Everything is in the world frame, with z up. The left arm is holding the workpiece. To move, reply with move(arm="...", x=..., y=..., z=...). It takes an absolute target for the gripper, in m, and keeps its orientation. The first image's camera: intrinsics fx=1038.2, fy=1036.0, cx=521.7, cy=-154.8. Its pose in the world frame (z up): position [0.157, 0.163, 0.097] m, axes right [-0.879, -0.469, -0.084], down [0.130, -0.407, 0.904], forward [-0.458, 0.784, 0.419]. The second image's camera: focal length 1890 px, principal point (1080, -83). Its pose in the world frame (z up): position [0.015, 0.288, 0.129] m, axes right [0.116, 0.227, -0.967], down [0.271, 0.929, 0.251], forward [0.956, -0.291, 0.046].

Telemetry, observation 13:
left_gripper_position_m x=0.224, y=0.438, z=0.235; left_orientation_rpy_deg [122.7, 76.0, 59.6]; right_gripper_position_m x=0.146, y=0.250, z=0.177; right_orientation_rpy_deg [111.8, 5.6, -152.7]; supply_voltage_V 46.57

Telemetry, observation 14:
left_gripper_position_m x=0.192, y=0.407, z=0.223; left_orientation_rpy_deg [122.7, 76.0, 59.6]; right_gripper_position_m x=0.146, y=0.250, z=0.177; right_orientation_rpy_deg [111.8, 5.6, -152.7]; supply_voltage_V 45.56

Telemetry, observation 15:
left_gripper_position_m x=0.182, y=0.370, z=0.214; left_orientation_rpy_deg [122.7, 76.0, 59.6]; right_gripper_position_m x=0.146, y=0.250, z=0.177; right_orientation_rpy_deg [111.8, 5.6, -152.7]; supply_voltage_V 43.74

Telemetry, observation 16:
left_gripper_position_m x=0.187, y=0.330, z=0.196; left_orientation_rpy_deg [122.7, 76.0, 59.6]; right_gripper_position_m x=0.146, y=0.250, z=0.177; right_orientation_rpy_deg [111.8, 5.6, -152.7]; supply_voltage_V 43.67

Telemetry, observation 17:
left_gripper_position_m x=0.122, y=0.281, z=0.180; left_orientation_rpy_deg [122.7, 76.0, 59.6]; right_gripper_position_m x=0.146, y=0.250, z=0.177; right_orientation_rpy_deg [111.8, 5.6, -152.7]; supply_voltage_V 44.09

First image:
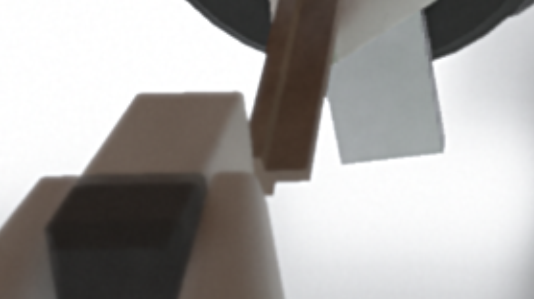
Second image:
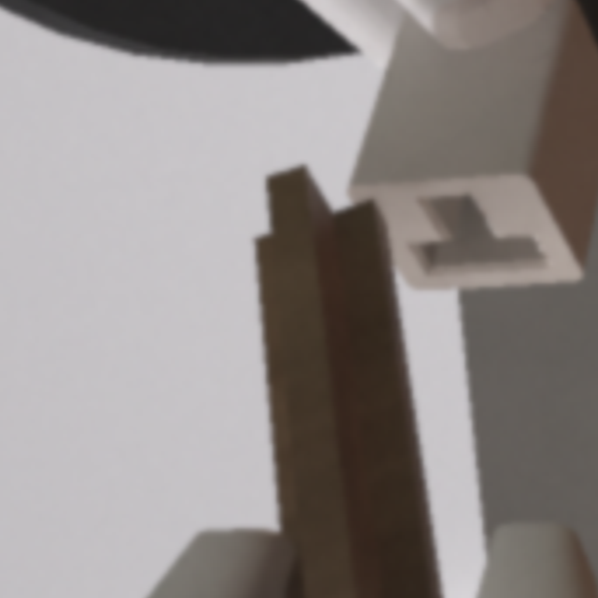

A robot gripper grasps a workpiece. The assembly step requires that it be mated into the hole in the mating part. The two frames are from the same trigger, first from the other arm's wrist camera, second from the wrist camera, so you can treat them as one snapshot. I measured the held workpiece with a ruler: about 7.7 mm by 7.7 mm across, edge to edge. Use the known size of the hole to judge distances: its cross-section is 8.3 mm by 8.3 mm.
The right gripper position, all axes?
x=0.146, y=0.250, z=0.177
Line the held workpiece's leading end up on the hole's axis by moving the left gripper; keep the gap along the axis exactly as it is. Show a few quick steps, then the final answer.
Now at x=0.122, y=0.281, z=0.180
Move by x=0.008, y=0.005, z=-0.006
x: 0.122 + 0.008 = 0.130
y: 0.281 + 0.005 = 0.286
z: 0.180 - 0.006 = 0.174
Answer: move(arm="left", x=0.130, y=0.286, z=0.174)
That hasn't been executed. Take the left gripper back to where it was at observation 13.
move(arm="left", x=0.224, y=0.438, z=0.235)
